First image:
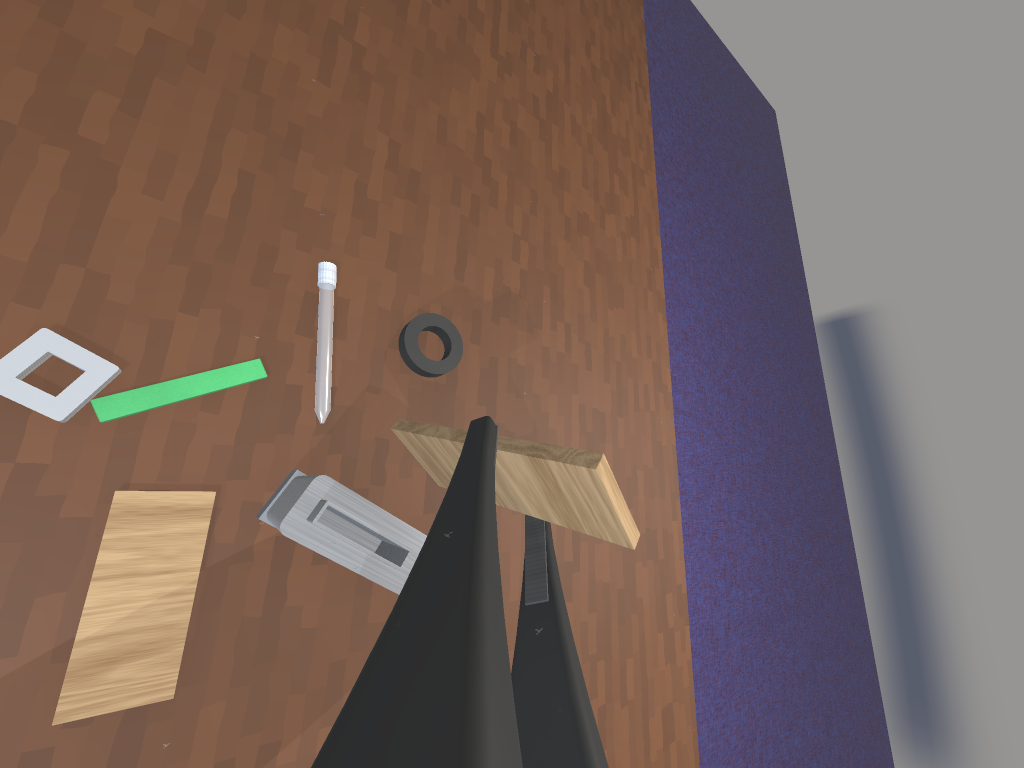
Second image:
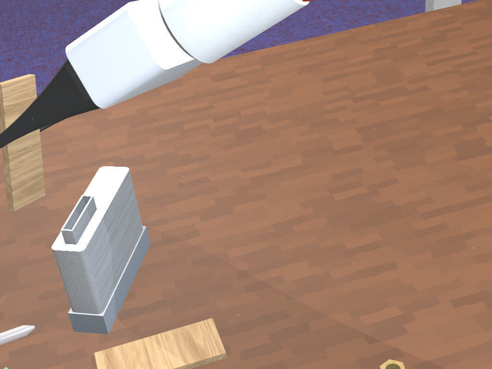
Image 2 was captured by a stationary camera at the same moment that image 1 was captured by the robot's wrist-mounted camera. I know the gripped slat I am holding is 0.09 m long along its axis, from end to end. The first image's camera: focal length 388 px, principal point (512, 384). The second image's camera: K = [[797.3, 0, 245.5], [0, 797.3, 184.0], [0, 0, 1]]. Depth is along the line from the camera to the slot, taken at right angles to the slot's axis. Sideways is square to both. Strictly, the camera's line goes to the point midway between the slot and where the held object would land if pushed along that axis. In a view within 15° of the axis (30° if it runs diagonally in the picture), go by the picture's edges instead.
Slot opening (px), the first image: (365, 537)
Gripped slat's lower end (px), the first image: (420, 454)
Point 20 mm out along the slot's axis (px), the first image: (381, 544)
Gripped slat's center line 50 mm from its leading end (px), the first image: (509, 476)
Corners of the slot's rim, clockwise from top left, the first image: (328, 505), (409, 551), (400, 567), (316, 521)
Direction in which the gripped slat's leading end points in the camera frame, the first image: [-0.76, -0.03, 0.65]
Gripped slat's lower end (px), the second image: (27, 202)
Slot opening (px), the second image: (77, 212)
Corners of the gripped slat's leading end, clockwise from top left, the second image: (8, 210), (39, 194), (45, 195), (14, 211)
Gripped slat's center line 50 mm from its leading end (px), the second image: (20, 135)
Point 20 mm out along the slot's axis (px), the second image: (71, 190)
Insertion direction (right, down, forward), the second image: [0.10, 0.81, 0.58]
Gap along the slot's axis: 8.0 mm
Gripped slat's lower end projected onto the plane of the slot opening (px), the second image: (30, 211)
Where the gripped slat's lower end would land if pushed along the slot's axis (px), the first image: (412, 455)
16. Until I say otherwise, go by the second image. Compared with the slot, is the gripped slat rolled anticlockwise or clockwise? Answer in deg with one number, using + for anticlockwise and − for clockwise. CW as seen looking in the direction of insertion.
-8
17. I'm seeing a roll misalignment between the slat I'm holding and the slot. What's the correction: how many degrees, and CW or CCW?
8° CCW
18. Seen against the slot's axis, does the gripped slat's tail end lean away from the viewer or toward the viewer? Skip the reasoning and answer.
Away
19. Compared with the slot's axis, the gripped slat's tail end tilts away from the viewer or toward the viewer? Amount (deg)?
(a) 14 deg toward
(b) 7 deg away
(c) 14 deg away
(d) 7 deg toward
c
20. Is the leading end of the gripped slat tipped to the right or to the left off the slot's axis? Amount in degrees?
Left, 11 deg
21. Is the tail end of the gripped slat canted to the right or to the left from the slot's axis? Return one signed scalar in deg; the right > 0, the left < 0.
11
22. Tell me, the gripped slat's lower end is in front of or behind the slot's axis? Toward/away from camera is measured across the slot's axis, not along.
Behind
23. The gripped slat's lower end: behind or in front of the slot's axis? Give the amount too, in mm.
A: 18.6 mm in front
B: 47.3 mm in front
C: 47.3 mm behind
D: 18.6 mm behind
D
